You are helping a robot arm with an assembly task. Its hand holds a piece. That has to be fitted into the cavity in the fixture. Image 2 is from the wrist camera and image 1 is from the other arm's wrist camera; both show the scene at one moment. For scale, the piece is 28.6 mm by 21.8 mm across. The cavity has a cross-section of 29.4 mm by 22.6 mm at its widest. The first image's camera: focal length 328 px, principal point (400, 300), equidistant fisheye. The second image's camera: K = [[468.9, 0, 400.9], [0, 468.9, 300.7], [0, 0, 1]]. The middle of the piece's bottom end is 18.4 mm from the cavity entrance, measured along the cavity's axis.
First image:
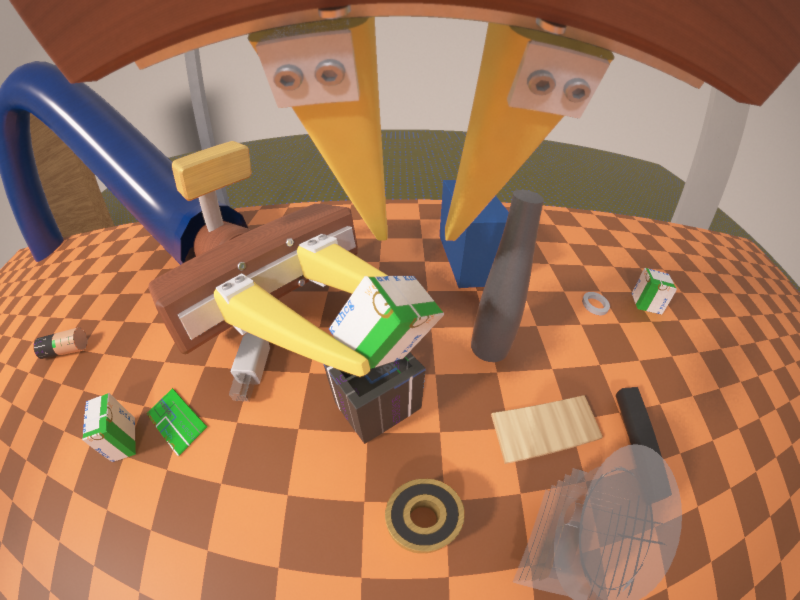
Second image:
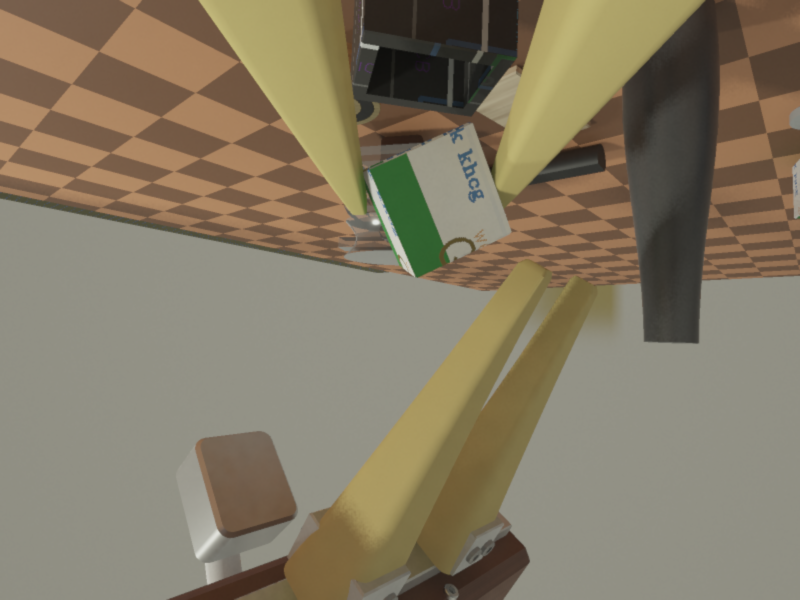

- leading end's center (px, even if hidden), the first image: (367, 345)
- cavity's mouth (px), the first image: (373, 365)
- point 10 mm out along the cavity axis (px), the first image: (371, 351)
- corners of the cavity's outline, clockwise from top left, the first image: (334, 363), (385, 337), (412, 366), (359, 397)
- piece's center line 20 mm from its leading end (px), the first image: (392, 314)
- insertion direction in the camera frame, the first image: [0.00, 0.74, 0.67]
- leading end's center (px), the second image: (410, 148)
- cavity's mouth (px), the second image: (425, 80)
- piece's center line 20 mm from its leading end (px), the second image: (438, 217)
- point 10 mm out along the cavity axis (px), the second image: (424, 116)
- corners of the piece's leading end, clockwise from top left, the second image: (360, 170), (369, 166), (468, 122), (445, 132)
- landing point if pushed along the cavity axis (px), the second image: (413, 82)
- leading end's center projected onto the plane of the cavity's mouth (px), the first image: (370, 370)
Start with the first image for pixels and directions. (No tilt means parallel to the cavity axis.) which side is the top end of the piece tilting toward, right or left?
right
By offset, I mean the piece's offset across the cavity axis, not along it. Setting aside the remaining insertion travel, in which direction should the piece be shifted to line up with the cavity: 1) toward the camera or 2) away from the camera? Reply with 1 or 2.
2
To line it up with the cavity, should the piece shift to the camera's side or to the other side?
the other side
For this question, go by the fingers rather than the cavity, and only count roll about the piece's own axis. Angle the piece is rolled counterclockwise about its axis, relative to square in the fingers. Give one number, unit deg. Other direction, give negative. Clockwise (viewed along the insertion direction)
-12
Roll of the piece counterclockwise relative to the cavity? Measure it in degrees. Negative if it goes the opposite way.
4
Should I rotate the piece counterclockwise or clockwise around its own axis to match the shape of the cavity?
clockwise
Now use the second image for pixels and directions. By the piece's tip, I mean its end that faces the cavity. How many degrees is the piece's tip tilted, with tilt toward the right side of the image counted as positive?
-25°
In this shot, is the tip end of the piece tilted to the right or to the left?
It's tilted to the left.
